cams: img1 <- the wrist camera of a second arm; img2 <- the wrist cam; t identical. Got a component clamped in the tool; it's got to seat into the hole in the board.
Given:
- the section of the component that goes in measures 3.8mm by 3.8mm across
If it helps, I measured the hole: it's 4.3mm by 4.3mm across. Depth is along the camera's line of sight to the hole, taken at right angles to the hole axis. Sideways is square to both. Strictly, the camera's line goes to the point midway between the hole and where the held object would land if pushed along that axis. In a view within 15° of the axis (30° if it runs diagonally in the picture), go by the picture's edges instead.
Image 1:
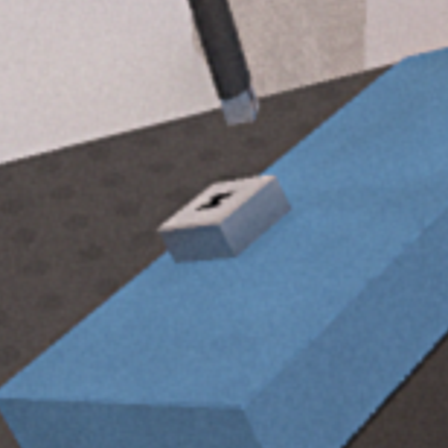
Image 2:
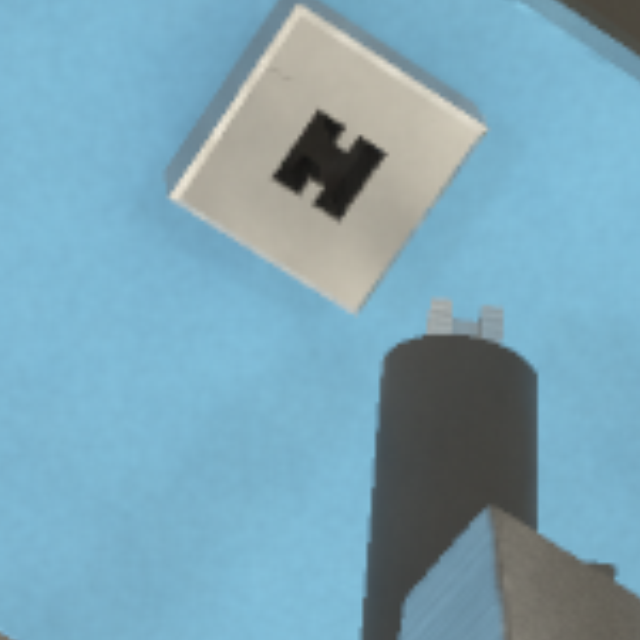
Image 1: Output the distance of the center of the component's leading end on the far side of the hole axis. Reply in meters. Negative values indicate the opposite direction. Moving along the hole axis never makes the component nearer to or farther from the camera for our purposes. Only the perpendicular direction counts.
0.004
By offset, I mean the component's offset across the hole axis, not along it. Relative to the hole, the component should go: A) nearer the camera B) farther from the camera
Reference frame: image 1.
A
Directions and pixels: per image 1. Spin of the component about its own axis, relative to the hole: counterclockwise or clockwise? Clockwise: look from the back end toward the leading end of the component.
counterclockwise
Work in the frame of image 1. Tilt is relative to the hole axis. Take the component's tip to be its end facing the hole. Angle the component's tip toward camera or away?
toward
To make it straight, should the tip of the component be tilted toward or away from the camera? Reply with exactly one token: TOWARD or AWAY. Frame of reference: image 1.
TOWARD
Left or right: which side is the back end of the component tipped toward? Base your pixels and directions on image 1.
Right
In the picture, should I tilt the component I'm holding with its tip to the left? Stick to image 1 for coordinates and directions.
No
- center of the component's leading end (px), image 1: [243, 117]
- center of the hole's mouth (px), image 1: [215, 200]
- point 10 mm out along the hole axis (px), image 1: [183, 136]
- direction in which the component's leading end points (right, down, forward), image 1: [0.30, 0.85, 0.45]
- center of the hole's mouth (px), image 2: [329, 165]
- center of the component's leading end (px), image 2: [461, 332]
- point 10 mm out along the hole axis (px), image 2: [347, 219]
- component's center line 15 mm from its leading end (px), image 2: [455, 478]
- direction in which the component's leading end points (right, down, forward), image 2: [0.09, -0.62, 0.78]
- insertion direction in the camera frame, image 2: [-0.05, -0.47, 0.88]
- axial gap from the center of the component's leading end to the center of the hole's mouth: 0.008 m
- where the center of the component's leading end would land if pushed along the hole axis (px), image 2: [443, 287]
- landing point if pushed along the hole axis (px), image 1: [267, 166]
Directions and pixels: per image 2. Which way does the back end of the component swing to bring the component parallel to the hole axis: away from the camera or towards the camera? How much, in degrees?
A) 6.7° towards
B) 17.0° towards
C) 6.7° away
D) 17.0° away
A
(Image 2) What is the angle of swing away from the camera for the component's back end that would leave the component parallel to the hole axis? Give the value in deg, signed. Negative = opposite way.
-6.7
